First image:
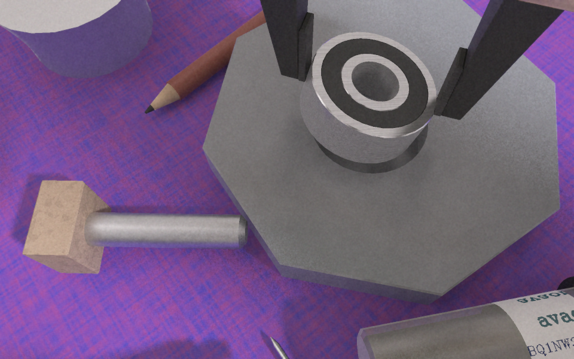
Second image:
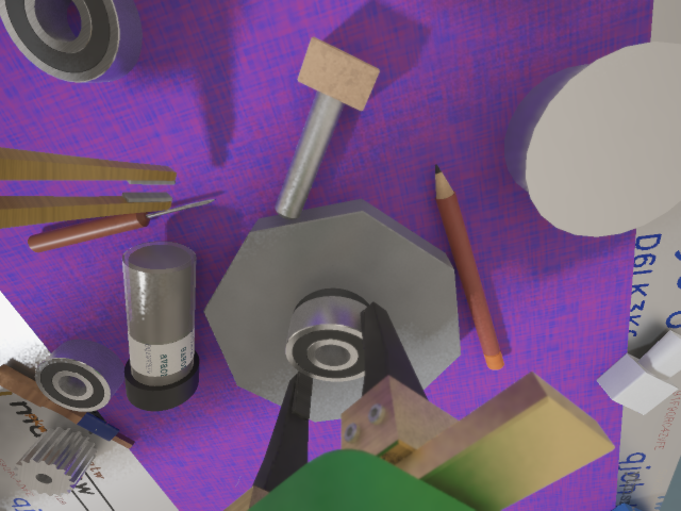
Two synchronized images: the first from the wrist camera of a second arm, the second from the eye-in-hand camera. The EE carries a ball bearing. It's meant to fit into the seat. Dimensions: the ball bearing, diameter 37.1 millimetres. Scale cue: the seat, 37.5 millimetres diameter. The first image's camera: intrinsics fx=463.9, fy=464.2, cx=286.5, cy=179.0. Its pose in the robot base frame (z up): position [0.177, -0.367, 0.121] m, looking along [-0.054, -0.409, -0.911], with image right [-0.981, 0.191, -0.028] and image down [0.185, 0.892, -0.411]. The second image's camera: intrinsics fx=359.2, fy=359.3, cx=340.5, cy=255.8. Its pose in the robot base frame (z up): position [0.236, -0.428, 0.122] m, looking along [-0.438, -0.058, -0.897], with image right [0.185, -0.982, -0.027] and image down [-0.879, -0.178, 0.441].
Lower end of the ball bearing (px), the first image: (358, 110)
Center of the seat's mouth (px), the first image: (368, 120)
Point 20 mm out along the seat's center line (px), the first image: (378, 83)
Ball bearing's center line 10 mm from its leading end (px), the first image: (370, 90)
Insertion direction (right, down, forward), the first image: [0.03, 0.41, 0.91]
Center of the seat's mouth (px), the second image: (333, 324)
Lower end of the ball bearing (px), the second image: (334, 327)
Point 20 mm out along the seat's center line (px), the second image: (331, 355)
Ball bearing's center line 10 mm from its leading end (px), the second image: (333, 347)
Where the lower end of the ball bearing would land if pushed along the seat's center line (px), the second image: (335, 317)
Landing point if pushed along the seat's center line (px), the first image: (356, 122)
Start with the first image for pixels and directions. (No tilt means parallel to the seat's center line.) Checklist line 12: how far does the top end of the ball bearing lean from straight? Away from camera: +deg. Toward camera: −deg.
7°
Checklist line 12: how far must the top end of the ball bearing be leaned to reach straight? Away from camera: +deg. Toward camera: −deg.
-7°
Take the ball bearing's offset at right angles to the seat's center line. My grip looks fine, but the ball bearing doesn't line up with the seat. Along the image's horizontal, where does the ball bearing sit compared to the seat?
To the left of it.
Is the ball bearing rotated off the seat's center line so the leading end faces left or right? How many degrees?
Left, 12°
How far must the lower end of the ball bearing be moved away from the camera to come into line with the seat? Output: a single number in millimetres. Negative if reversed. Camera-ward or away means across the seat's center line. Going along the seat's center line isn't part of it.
2
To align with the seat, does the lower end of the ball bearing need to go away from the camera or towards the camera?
Away
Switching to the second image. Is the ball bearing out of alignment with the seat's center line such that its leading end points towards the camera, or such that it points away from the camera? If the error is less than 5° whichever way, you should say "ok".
Towards
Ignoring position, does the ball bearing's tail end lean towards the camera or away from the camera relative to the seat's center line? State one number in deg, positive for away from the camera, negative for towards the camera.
13
